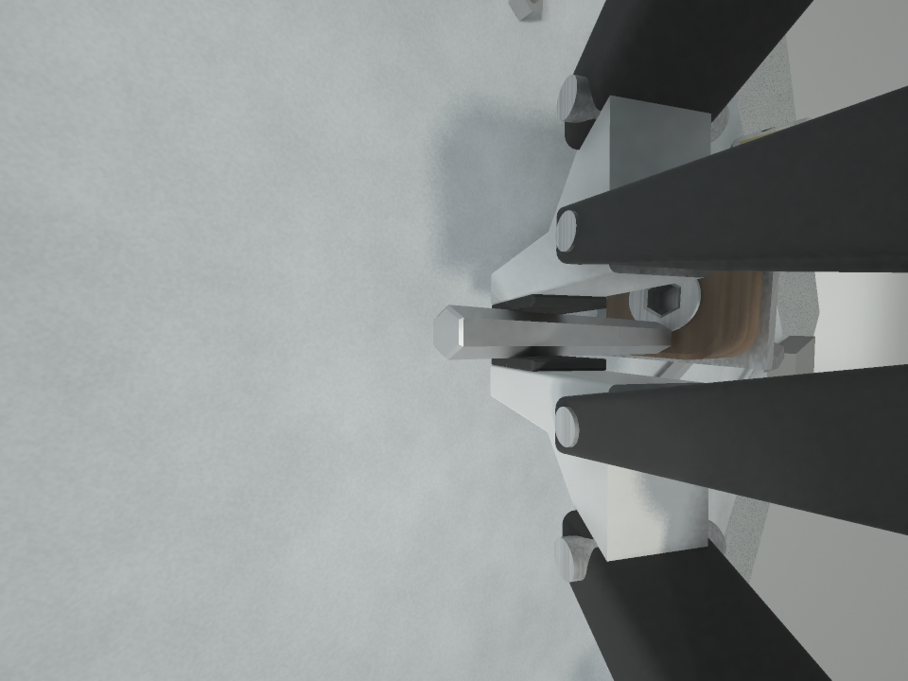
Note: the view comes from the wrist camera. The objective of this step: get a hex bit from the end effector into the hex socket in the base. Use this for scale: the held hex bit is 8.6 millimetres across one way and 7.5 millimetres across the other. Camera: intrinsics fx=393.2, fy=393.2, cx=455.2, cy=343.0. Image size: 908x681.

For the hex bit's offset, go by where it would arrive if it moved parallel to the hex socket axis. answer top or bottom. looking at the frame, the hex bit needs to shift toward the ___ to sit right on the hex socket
top

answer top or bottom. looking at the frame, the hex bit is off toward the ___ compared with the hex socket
bottom

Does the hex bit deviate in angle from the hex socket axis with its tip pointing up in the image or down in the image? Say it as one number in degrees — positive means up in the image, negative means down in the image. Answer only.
0

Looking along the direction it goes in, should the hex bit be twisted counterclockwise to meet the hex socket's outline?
No.

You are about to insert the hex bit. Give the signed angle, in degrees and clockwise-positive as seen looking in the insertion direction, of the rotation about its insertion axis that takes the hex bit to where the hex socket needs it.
+3°
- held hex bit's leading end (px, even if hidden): x=657, y=337
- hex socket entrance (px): x=661, y=297
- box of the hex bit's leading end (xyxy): [645, 325, 670, 350]
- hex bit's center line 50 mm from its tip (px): x=541, y=334
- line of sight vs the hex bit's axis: 23°
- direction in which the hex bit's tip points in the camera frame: [0.77, 0.00, 0.63]
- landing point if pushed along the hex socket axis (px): x=657, y=337
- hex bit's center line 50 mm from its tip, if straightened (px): x=541, y=334
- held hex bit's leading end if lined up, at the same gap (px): x=661, y=297
